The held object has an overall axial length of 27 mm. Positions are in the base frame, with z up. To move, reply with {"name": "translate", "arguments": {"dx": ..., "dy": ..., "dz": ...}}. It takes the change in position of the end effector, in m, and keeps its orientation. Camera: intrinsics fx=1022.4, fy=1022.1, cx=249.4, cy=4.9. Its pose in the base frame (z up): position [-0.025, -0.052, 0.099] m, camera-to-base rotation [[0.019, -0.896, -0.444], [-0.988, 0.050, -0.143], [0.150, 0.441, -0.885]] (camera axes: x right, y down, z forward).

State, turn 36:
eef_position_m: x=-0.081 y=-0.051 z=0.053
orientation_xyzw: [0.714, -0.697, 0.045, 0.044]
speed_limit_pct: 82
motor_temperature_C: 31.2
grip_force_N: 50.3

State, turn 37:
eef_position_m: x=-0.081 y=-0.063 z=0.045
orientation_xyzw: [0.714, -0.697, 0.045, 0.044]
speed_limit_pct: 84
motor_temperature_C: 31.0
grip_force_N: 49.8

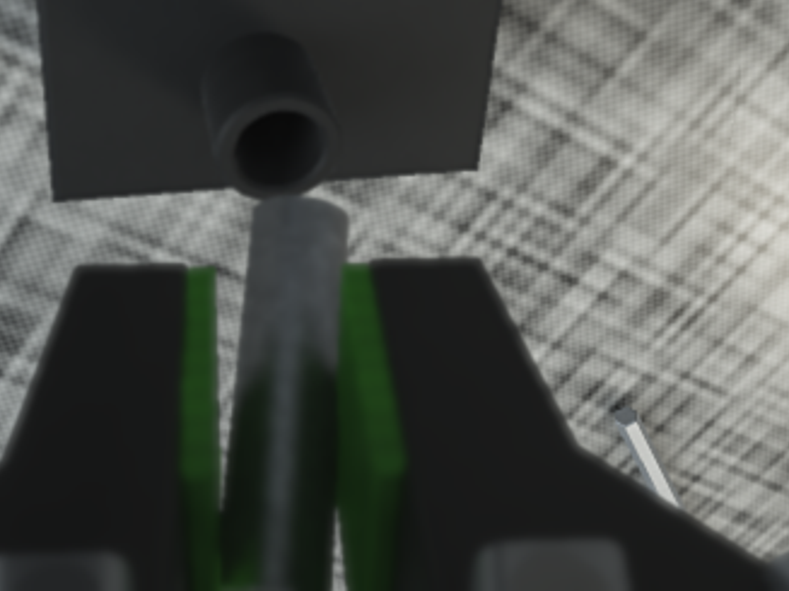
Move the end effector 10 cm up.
{"name": "translate", "arguments": {"dx": 0.000, "dy": 0.000, "dz": 0.100}}
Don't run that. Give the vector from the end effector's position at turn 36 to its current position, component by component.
x=0.000 y=-0.012 z=-0.008
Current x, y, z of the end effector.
x=-0.081 y=-0.063 z=0.045
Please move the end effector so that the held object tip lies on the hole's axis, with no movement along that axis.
{"name": "translate", "arguments": {"dx": 0.000, "dy": 0.000, "dz": 0.000}}
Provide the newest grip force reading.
49.8 N
